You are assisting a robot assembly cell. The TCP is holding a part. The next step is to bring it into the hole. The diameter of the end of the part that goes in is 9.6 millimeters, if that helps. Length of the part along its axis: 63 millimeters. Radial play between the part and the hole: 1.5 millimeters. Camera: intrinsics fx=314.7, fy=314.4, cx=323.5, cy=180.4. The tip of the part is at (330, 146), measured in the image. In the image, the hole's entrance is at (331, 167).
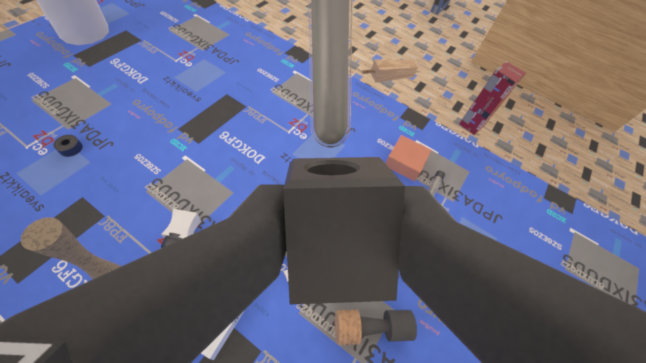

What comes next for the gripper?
It's lined up and straight, so slide it straight in.

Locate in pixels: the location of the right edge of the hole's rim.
(356, 166)

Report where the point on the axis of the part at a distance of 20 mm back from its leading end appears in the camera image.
(330, 60)

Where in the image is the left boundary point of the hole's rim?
(307, 167)

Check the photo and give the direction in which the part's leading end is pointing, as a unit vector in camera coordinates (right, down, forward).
[0.01, 0.95, 0.31]

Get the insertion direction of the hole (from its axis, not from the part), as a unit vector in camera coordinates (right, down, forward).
[0.01, 0.95, 0.31]

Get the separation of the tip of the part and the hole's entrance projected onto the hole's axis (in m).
0.0052

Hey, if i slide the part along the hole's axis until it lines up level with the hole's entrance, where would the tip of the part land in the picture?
(330, 167)

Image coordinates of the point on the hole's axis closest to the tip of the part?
(331, 146)

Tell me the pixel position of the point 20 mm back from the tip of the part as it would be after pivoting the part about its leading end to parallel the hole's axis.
(330, 60)

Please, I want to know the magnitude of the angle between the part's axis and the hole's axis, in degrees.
0
